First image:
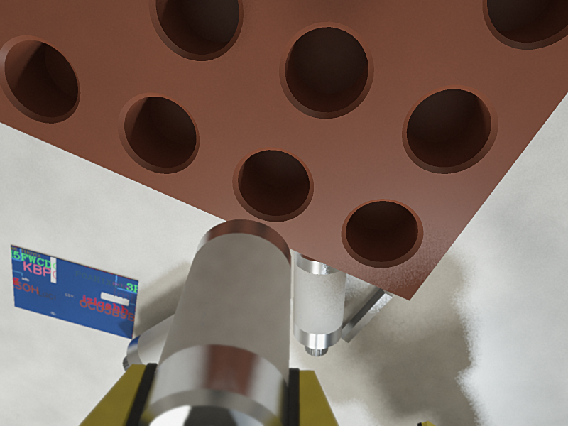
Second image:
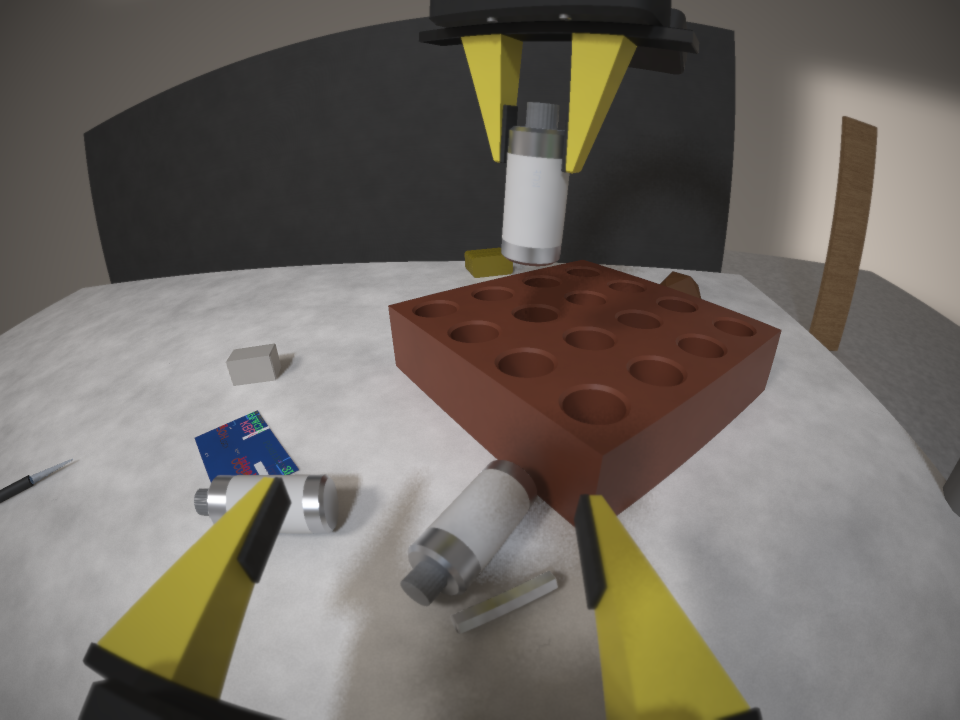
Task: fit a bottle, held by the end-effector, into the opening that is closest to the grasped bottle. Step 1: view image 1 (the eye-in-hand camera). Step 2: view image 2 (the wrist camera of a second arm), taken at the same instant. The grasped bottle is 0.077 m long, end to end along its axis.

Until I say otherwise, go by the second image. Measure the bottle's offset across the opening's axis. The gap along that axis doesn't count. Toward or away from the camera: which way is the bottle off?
Away from the camera
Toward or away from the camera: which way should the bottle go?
Toward the camera
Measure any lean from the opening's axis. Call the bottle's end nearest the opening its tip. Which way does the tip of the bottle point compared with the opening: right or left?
Left
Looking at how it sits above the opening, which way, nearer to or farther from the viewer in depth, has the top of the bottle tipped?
Toward the viewer
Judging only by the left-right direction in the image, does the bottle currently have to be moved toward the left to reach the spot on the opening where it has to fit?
Yes
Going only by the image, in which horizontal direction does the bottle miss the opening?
Rightward
